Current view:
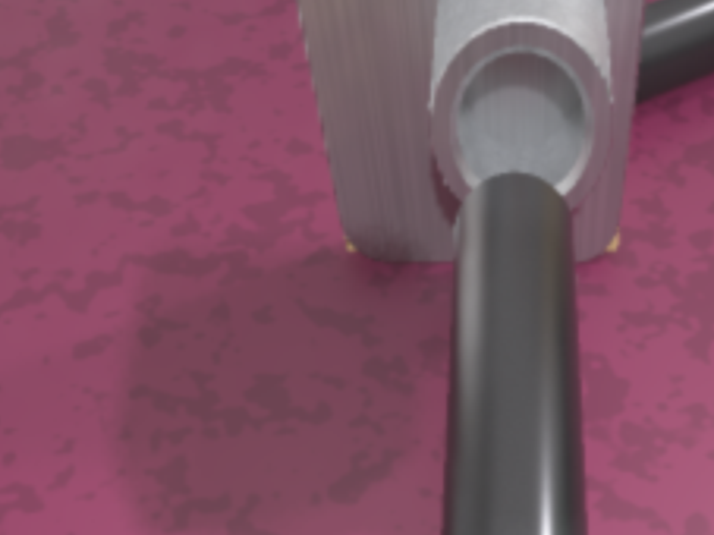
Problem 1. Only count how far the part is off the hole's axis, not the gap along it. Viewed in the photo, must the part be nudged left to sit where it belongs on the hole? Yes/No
No
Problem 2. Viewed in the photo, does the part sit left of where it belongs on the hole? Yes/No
Yes
